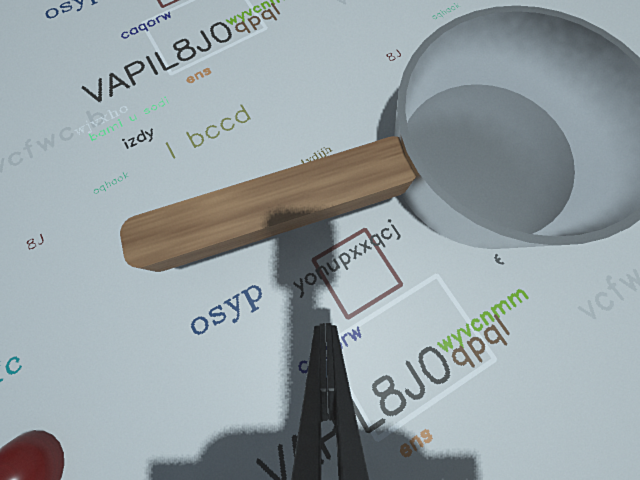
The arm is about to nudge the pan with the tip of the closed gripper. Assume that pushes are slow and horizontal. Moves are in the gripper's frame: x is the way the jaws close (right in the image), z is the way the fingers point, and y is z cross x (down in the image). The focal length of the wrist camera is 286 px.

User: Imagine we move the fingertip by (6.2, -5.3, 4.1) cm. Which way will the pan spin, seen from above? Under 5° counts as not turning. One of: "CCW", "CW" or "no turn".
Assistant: no turn

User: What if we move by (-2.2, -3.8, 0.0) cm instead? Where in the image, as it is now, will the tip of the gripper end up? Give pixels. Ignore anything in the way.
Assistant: (258, 250)

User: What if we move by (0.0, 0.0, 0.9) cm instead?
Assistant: (325, 321)
